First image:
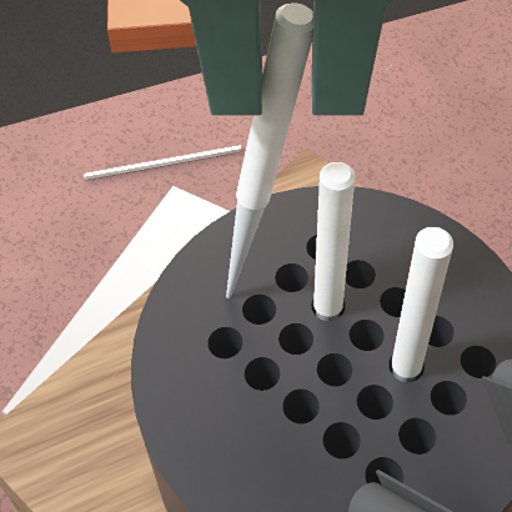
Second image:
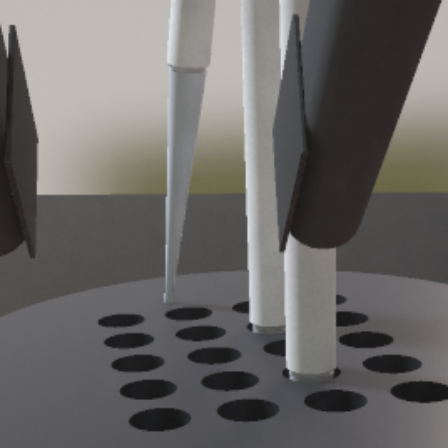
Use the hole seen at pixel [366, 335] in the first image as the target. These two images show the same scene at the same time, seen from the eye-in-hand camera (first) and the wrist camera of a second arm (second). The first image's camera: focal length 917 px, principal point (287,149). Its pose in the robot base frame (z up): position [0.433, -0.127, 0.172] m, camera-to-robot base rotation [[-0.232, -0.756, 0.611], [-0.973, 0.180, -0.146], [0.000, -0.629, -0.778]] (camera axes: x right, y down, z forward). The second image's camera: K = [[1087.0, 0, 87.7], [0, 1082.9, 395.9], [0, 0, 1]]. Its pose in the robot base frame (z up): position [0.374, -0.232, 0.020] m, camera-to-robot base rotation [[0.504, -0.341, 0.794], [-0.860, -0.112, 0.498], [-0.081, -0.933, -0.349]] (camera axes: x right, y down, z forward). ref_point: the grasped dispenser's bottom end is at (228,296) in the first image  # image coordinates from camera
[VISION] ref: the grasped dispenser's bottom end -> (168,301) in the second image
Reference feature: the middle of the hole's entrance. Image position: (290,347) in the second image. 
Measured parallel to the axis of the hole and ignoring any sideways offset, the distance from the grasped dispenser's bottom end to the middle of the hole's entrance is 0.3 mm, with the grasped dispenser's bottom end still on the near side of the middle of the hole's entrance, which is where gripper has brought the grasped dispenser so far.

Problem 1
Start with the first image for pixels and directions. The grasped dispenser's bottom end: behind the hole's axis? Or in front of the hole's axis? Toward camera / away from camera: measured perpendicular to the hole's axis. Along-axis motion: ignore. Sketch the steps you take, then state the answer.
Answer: The first image: tip at (228,296), hole at (366,335)
The second image: tip at (168,301), hole at (290,347)
Let g be the gap along the axis, d the offset away from the first image's camera, and s the offset to the right in the first image
s ≈ -35.3 mm
In the first image it looks 4.1 mm out along the axis: 0.47 g + 0.87 d + 0.14 s = 4.1
In the second image it looks 9.4 mm out along the axis: 0.95 g + 0.26 d - 0.18 s = 9.4
Solving: g = 0.4 mm, d = 10.2 mm
=> behind

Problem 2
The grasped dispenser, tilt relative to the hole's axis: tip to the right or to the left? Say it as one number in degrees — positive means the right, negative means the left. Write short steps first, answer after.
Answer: Tip at (228,296)
50 mm back along its center line: (256,181)
If it were straight, that would be at (217,179)
The difference has a component of 39.2 px to the right
At about 4.61 px/mm, that's 39.2 / 4.61 = 8.5 mm
Its back end leans asin(8.5 / 50) = 10° that way, so its tip points to the left
=> -10

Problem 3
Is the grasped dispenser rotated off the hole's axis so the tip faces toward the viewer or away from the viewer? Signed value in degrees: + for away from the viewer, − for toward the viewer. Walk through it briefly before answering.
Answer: If it were straight, the grasped dispenser would be seen about 30° from end-on
It's seen about 30° from end-on
Its back end leans 30 - 30 = 0°
=> 0
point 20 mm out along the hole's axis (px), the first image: (372,294)
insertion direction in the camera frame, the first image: [0.00, 0.63, 0.78]
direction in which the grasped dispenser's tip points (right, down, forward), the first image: [-0.17, 0.62, 0.76]
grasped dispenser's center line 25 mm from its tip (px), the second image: (179,173)
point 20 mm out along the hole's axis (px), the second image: (288,227)
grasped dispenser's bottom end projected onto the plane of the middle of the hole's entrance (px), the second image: (168,303)
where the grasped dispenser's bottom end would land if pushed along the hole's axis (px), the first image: (228,296)

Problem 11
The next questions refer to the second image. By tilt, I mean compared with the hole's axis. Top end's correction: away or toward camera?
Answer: away

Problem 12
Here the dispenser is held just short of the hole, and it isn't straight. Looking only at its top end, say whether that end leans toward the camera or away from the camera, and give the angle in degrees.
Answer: Toward the camera, 6°
